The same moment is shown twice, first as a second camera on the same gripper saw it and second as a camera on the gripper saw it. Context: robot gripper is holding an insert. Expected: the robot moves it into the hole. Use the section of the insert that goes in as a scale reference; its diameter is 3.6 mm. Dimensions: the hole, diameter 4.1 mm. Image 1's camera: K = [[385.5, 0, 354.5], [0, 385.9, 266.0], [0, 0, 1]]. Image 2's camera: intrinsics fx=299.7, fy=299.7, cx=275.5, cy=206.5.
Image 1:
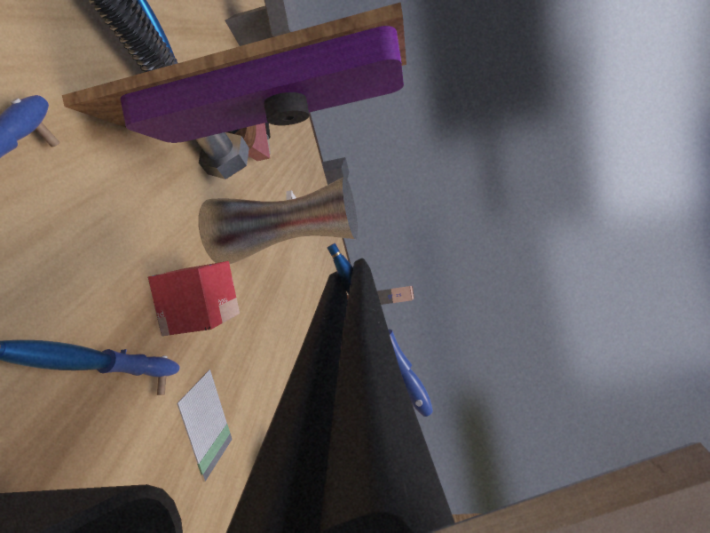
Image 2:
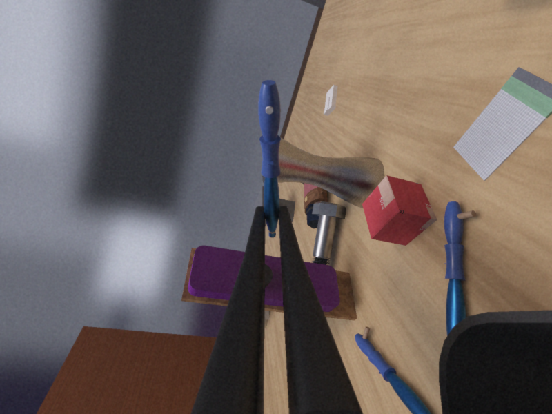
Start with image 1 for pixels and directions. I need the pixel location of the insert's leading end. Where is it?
(330, 245)
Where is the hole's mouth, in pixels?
(288, 118)
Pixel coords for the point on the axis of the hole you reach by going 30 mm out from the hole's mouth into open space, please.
(302, 200)
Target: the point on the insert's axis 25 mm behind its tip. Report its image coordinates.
(364, 303)
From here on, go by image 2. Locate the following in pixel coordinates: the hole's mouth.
(261, 273)
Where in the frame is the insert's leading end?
(272, 235)
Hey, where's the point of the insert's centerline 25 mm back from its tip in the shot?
(271, 198)
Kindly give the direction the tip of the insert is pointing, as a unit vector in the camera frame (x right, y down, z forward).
[0.01, 0.73, 0.68]
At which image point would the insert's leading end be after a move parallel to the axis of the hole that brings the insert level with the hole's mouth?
(248, 274)
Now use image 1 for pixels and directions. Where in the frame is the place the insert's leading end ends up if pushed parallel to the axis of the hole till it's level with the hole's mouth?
(307, 111)
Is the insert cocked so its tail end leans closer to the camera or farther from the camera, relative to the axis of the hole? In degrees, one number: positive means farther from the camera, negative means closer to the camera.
+4
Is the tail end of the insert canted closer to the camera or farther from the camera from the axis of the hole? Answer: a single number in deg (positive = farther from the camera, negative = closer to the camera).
+4
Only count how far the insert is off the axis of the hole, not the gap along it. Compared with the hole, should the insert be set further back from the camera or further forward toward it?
Further back
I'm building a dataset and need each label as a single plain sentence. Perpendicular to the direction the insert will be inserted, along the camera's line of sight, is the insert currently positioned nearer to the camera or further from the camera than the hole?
It is positioned nearer to the camera.
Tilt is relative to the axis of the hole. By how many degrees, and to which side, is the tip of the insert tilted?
20° to the left
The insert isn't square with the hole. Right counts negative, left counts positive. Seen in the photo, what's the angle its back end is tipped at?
-20°
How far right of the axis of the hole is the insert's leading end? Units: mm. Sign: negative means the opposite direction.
+7.2
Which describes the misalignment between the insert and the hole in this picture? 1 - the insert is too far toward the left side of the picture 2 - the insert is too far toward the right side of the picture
2
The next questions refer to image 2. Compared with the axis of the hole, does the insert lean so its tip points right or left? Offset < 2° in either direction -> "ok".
right
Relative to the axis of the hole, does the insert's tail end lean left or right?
left
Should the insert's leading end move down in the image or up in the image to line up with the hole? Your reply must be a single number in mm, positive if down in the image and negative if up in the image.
-2.1
